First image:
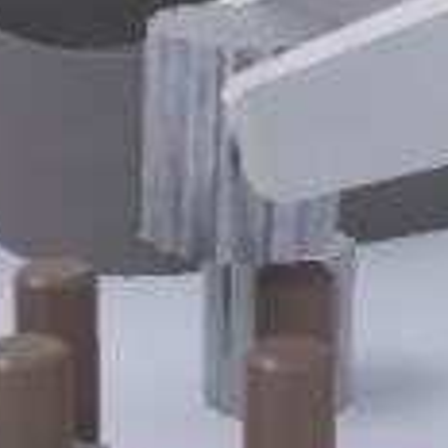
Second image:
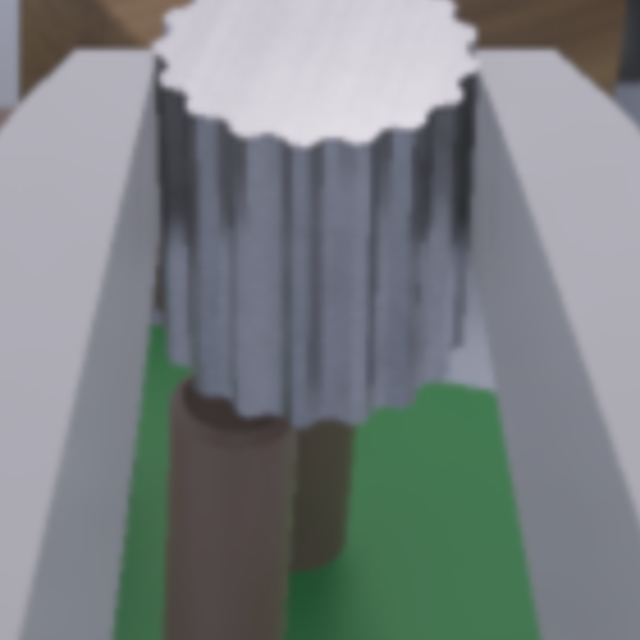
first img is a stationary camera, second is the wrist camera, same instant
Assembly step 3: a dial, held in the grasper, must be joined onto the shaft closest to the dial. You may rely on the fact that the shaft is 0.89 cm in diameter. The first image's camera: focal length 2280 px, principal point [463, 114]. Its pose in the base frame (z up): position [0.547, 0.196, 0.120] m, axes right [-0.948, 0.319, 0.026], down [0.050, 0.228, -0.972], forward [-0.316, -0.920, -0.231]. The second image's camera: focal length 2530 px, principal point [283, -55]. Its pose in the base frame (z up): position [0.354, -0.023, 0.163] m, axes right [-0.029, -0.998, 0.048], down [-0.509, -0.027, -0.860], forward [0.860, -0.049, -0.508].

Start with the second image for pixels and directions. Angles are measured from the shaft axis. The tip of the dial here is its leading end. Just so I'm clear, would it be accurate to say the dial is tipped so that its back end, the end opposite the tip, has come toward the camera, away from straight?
Yes

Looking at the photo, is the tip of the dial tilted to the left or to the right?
To the right.

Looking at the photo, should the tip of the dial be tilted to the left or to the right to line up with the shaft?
To the left.

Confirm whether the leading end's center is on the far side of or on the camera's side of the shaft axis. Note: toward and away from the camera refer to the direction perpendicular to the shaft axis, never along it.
Far side
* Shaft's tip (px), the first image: [294, 269]
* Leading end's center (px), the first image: [239, 233]
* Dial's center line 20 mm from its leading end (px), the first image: [246, 54]
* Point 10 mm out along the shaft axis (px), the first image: [295, 179]
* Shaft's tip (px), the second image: [235, 396]
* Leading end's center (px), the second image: [314, 322]
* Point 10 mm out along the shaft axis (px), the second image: [240, 281]
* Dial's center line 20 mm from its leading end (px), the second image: [316, 88]
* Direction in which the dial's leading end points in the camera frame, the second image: [0.00, 0.85, 0.53]
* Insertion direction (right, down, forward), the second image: [-0.05, 0.86, 0.51]
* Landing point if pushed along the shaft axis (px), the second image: [311, 353]
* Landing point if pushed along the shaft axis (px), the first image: [239, 258]
